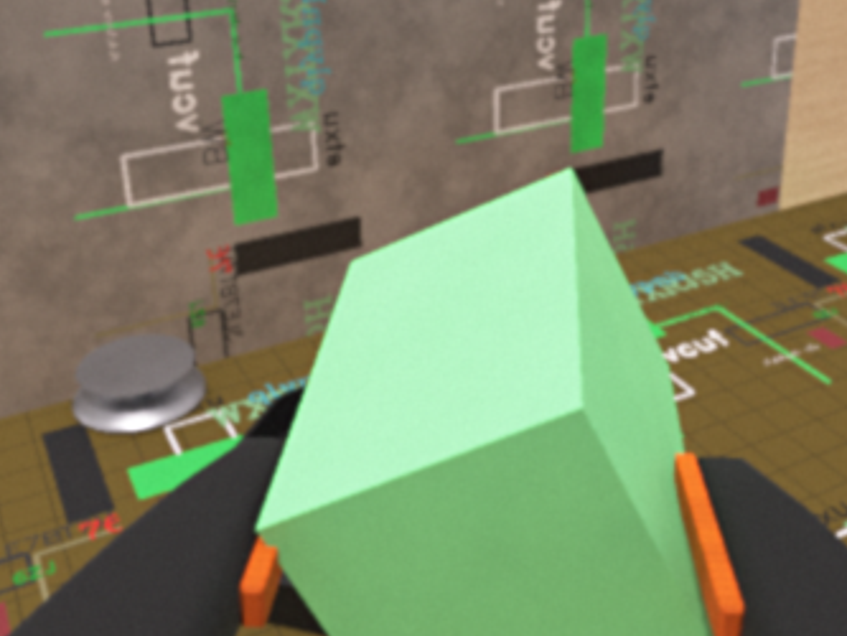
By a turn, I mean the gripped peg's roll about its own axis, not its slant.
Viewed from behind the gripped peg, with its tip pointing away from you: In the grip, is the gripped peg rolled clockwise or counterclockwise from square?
Counterclockwise

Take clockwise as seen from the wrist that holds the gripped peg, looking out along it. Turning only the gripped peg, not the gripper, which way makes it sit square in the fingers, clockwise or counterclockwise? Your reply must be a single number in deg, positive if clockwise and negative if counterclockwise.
+28

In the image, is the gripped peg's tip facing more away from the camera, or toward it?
Away

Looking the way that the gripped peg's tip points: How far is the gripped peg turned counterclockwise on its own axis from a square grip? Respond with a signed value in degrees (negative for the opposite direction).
+28
